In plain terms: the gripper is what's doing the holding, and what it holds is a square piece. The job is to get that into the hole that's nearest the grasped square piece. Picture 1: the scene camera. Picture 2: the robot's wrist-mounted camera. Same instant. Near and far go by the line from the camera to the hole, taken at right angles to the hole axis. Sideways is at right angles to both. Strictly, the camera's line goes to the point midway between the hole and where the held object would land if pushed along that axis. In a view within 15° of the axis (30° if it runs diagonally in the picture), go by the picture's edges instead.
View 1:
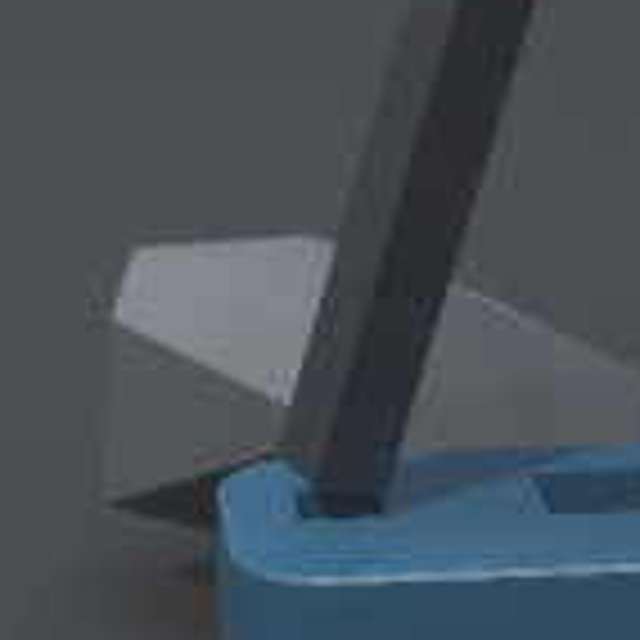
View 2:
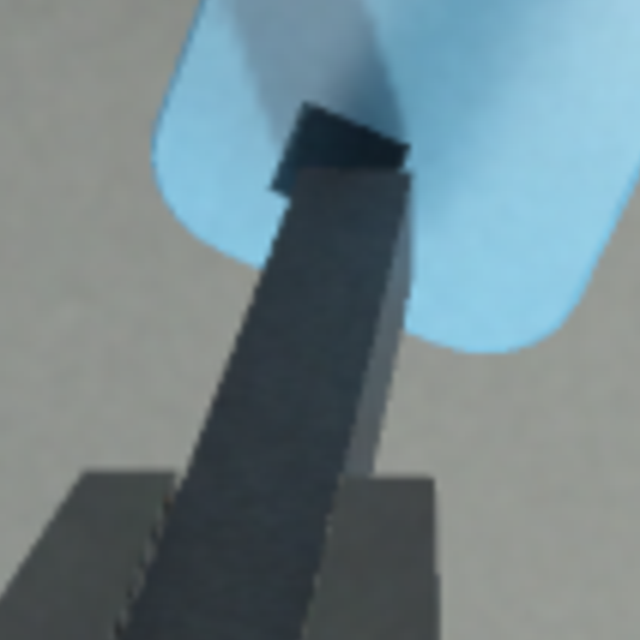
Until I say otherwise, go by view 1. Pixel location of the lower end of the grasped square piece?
(330, 473)
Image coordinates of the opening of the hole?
(339, 502)
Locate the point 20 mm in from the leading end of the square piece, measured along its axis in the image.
(390, 270)
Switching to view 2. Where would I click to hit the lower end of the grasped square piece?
(357, 223)
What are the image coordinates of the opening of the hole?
(339, 168)
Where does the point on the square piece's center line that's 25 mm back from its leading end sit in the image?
(320, 351)
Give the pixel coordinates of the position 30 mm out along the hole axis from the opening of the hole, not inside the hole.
(216, 415)
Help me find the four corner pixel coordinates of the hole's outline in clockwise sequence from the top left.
(304, 99), (412, 146), (373, 235), (267, 190)
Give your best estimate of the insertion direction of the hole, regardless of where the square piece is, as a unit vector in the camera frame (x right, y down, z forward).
[0.18, -0.46, 0.87]
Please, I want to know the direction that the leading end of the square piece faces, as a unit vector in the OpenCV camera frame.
[0.03, -0.25, 0.97]
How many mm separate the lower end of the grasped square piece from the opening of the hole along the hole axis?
3.8 mm
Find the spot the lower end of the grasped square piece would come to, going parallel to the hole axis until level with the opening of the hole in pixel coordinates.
(370, 195)
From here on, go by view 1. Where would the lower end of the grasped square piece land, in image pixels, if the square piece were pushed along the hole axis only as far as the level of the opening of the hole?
(331, 513)
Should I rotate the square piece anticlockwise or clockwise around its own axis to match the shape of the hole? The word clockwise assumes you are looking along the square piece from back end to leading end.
Clockwise
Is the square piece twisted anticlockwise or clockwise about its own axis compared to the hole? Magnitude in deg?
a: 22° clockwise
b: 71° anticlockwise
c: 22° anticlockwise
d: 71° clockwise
c
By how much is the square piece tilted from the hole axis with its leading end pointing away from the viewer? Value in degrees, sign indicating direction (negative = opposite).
2
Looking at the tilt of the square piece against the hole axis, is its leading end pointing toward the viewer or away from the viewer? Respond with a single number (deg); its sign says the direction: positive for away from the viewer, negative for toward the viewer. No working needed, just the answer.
2
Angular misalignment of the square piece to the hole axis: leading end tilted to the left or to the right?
Left
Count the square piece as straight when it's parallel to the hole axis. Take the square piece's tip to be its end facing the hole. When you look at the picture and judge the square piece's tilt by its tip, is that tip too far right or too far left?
The tip is too far left.
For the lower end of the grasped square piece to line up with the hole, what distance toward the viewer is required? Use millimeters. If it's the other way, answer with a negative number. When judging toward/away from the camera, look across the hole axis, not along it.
-2.8
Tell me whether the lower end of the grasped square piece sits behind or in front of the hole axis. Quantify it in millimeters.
2.8 mm in front
